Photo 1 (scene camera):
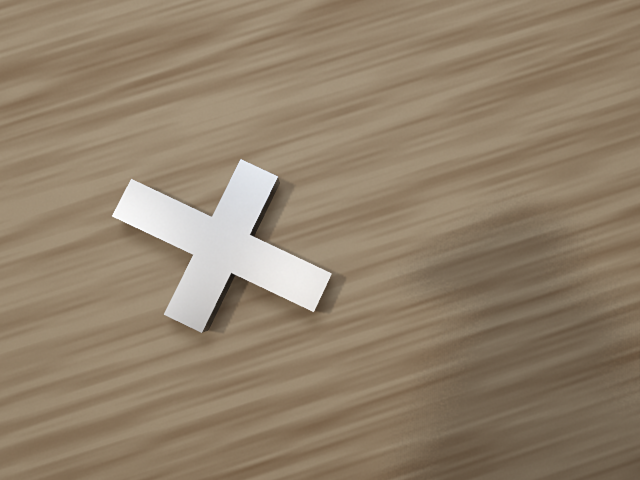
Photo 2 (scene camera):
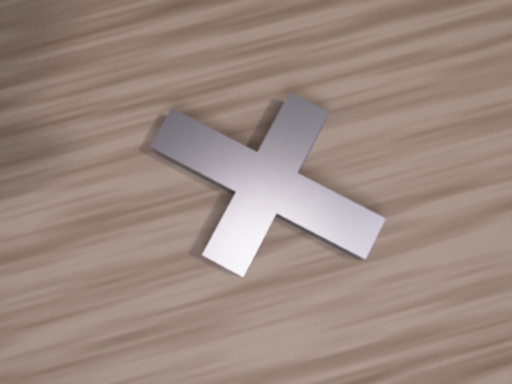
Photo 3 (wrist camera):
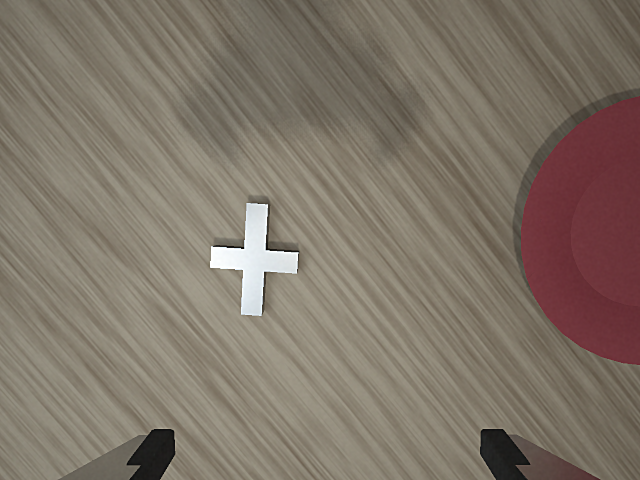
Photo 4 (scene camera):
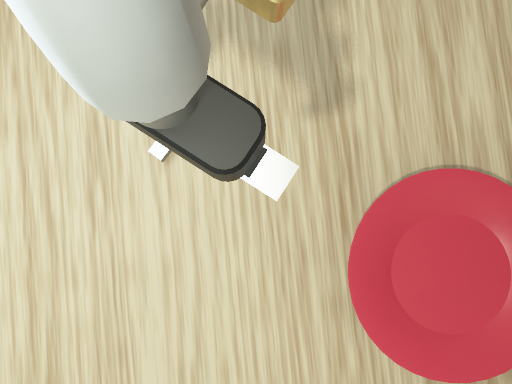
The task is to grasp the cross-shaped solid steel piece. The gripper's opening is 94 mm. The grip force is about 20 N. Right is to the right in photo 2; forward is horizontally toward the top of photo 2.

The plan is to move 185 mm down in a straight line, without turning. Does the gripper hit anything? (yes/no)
no
